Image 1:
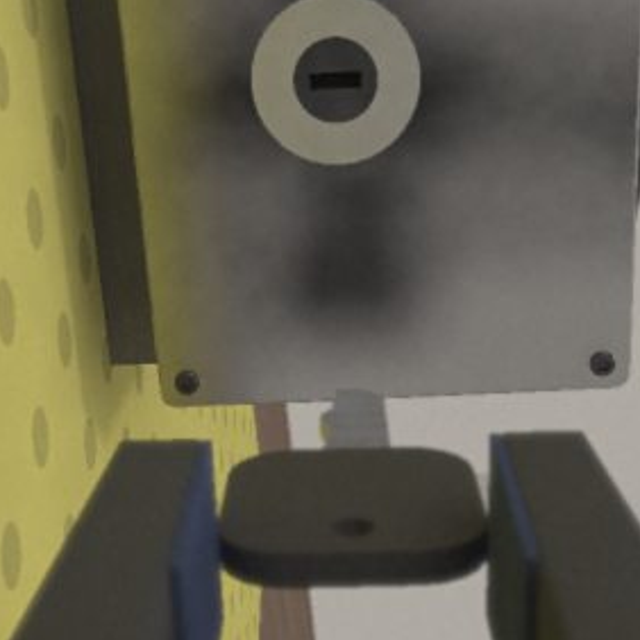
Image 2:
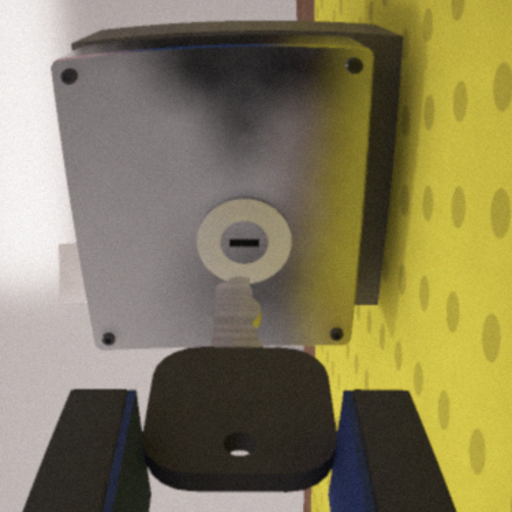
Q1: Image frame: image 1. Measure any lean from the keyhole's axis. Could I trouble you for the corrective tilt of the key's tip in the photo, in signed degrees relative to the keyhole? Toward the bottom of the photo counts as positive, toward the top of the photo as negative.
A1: -2°
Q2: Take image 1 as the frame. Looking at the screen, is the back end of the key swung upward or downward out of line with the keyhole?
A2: upward
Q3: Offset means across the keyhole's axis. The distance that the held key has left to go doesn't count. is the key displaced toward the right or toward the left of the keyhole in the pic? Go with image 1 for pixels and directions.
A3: toward the right
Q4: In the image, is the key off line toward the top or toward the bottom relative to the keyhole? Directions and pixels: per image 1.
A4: Toward the bottom
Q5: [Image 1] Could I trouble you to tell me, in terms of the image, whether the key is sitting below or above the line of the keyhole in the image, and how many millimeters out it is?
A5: Below, 28 mm
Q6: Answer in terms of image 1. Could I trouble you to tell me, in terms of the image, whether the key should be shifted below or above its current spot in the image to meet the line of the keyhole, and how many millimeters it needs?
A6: Above, 28 mm
